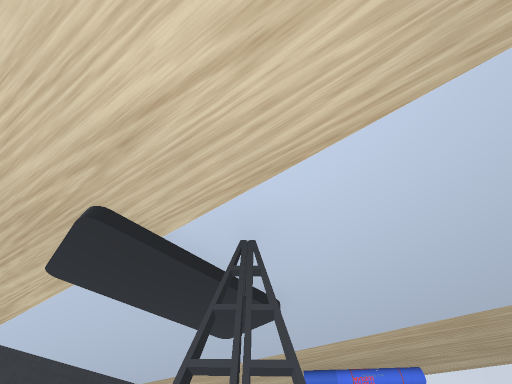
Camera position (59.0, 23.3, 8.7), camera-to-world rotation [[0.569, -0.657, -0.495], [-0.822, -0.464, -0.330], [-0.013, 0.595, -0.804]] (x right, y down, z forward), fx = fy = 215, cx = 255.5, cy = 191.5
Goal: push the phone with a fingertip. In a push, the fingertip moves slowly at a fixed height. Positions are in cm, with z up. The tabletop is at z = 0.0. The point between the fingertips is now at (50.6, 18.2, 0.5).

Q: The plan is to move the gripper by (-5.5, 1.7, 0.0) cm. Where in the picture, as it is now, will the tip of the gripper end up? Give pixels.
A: (181, 276)

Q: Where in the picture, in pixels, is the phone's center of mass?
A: (178, 289)

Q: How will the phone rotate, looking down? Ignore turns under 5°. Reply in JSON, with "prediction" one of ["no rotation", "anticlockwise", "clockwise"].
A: {"prediction": "anticlockwise"}

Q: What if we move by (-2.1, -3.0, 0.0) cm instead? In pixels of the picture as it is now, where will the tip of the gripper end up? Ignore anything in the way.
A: (268, 276)

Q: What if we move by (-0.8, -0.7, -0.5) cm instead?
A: (250, 247)
